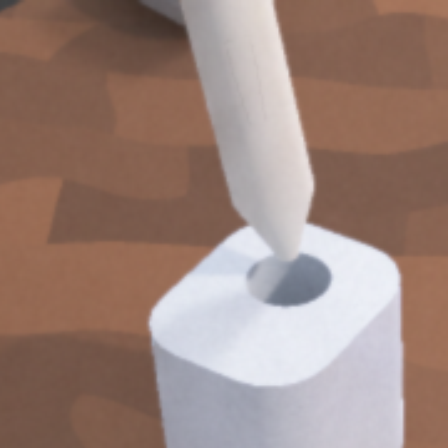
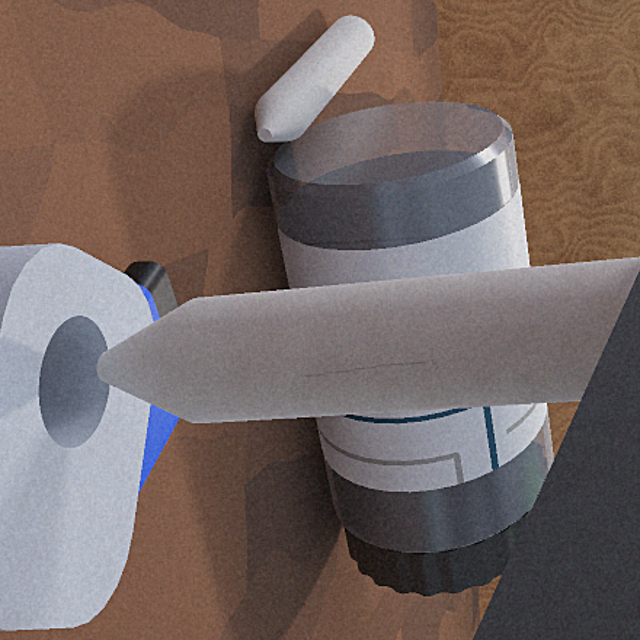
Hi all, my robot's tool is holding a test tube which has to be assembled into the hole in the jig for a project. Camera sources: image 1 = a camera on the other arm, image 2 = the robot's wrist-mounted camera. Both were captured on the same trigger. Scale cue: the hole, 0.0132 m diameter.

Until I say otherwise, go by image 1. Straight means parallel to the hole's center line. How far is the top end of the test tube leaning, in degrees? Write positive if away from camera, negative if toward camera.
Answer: +5°
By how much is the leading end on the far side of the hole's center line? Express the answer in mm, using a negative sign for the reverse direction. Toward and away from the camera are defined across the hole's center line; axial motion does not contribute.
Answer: 1.3
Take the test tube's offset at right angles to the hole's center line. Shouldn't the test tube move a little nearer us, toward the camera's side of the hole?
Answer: Yes
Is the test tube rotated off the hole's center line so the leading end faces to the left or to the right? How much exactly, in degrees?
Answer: 8 deg right
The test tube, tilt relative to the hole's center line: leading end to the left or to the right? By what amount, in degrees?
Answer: 8 deg right
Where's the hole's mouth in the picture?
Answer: [288, 279]
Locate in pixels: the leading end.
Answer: [288, 255]
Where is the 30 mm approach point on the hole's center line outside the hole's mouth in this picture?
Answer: [276, 109]
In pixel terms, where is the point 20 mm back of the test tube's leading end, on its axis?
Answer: [259, 139]
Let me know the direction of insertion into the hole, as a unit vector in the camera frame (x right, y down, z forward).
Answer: [0.04, 0.68, 0.73]
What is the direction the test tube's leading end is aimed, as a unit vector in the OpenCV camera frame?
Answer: [0.19, 0.72, 0.66]
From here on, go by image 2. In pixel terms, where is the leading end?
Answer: [107, 366]
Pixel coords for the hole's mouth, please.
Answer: [76, 381]
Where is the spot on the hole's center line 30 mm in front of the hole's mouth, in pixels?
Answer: [361, 367]
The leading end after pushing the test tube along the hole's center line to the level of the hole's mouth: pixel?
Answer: [75, 368]
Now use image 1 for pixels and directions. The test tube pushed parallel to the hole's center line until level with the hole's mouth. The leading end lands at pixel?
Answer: [289, 273]
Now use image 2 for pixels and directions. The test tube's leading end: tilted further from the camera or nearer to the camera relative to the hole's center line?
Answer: Further
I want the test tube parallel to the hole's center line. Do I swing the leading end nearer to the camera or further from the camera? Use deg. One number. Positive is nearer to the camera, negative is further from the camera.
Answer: 10
